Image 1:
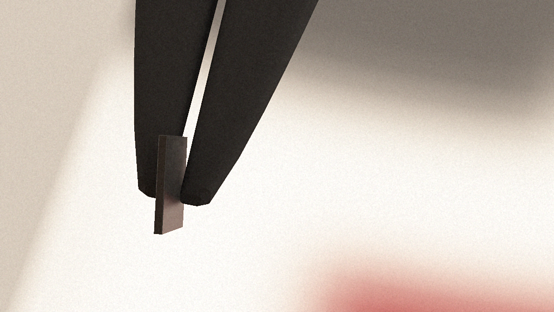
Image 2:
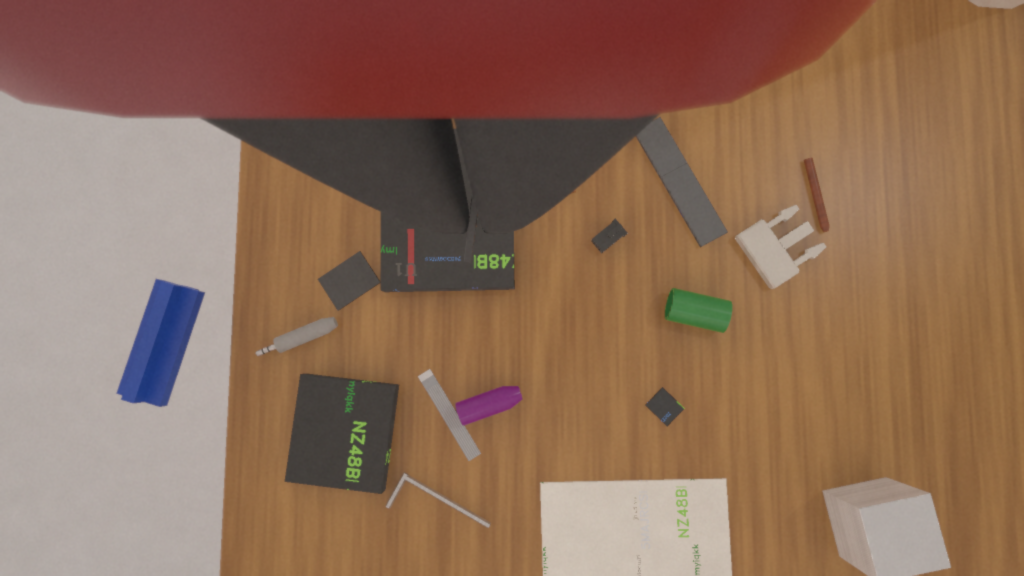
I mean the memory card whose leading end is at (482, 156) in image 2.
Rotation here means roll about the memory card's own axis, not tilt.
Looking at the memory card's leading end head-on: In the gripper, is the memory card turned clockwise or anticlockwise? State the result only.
Anticlockwise
